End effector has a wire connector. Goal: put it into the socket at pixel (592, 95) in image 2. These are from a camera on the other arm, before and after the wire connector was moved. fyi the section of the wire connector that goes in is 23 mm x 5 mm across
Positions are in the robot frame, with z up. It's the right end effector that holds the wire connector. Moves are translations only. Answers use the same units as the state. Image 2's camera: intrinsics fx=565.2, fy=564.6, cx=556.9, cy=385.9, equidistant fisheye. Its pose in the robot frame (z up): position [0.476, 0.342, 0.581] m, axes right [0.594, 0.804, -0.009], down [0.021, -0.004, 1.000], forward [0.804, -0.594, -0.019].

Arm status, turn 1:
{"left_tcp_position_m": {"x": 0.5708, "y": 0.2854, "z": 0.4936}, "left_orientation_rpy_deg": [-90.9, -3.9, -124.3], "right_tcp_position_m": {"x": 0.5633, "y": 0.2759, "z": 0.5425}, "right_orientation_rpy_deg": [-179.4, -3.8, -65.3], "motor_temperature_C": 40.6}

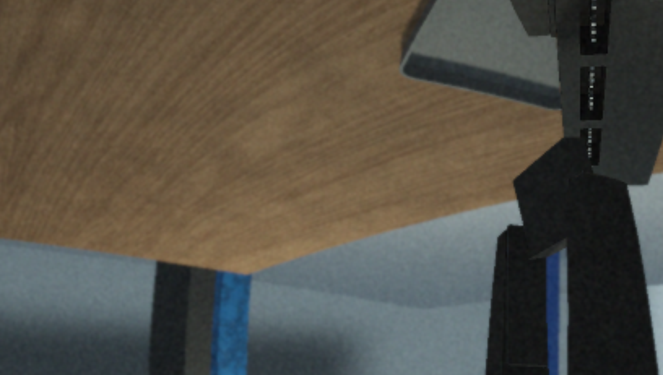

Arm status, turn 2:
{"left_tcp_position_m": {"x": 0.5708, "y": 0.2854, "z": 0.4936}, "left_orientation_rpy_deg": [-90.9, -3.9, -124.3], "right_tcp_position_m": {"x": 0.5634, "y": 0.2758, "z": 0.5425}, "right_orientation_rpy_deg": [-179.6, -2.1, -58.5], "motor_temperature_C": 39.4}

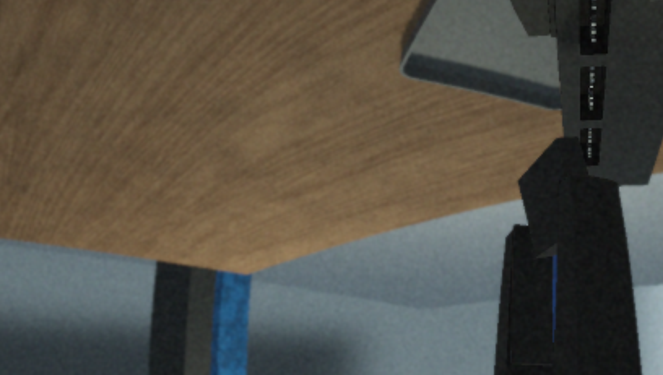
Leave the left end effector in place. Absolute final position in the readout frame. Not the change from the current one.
{"x": 0.5708, "y": 0.2854, "z": 0.4936}
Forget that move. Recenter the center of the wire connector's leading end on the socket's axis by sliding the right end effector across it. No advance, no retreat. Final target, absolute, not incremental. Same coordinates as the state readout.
{"x": 0.5689, "y": 0.2850, "z": 0.5418}
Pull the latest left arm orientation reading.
[-90.9, -3.9, -124.3]
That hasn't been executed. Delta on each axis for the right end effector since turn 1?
{"x": 0.0001, "y": -0.0001, "z": 0.0000}
